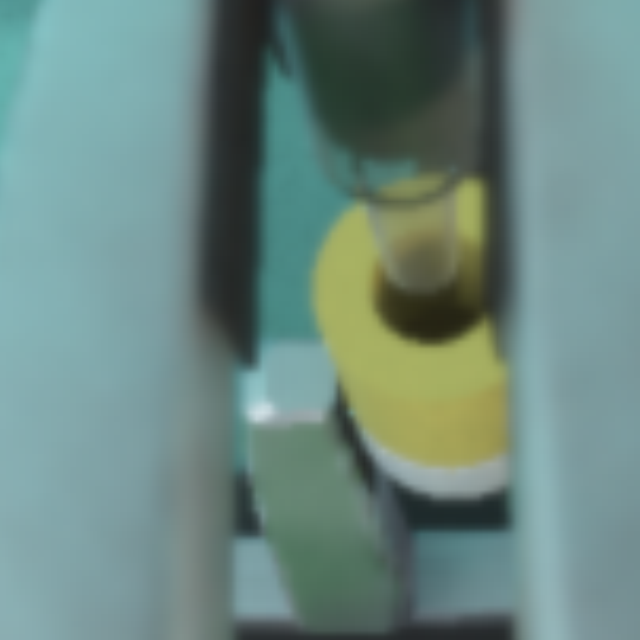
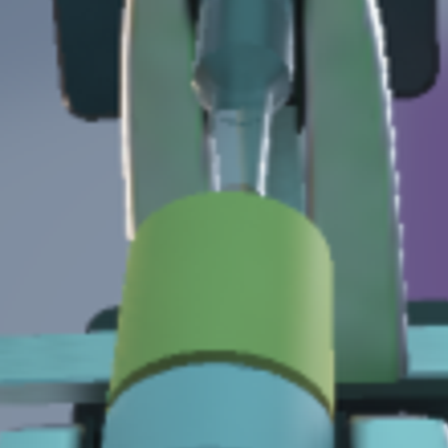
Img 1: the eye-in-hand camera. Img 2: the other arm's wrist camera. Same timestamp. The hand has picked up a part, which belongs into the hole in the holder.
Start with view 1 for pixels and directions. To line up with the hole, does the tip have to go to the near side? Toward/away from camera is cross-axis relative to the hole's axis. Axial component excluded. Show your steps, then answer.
View 1: tip at [420, 257], hole at [432, 285]
View 2: tip at [236, 202], hole at [229, 266]
Let g be the gap along the axis, d the offset away from view 1's camera, and s the offset to the right in view 1
s ≈ -0.4 mm
In view 1 it looks 1.8 mm out along the axis: 0.39 g + 0.92 d = 1.8
In view 2 it looks 5.5 mm out along the axis: 0.72 g + 0.7 d + 0.04 s = 5.5
Solving: g = 9.8 mm, d = -2.2 mm
Answer: no
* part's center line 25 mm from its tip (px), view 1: [386, 47]
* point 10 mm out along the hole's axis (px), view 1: [419, 222]
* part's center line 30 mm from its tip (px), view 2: [246, 10]
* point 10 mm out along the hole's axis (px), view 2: [235, 181]
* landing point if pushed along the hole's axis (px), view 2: [231, 286]
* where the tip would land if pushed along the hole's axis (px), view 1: [433, 317]
